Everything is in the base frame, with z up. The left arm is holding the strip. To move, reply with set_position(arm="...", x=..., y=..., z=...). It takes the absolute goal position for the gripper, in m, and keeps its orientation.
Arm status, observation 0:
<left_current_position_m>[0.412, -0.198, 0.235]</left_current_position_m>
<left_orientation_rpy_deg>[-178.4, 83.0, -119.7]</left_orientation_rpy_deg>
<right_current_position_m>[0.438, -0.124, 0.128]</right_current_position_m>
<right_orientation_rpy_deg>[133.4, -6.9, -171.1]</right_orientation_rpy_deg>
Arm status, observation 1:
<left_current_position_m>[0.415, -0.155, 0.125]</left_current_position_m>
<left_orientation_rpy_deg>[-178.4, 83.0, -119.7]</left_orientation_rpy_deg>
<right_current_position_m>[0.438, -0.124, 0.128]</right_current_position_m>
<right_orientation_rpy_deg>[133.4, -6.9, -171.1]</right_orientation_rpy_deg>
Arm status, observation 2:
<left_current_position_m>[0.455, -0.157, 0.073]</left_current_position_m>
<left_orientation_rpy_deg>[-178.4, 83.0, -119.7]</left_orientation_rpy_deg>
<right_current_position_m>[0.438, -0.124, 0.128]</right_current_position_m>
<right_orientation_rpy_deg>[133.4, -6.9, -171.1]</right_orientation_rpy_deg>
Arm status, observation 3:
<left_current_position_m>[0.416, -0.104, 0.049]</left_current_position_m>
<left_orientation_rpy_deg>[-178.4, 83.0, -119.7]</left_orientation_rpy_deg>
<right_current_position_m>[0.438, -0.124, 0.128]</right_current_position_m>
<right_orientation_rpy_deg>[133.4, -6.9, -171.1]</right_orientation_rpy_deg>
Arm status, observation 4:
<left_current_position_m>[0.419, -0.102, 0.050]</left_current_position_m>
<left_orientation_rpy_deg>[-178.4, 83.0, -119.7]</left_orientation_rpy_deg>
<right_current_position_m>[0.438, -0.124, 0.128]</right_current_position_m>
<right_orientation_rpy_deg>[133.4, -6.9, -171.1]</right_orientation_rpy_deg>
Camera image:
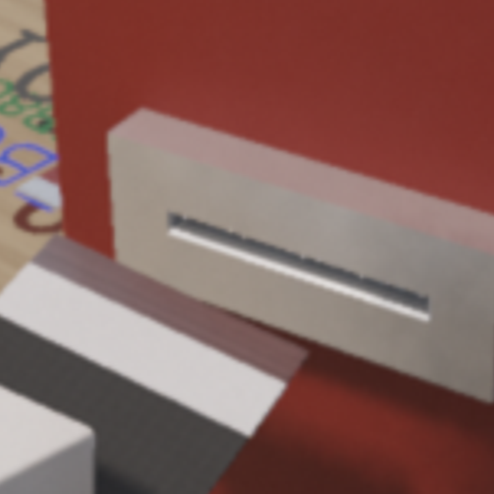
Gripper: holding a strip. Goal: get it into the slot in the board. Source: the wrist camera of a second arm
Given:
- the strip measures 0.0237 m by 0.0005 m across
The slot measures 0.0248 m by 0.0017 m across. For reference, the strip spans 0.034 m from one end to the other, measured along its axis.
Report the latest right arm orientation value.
[133.4, -6.9, -171.1]
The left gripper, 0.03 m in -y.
set_position(arm="left", x=0.419, y=-0.132, z=0.050)
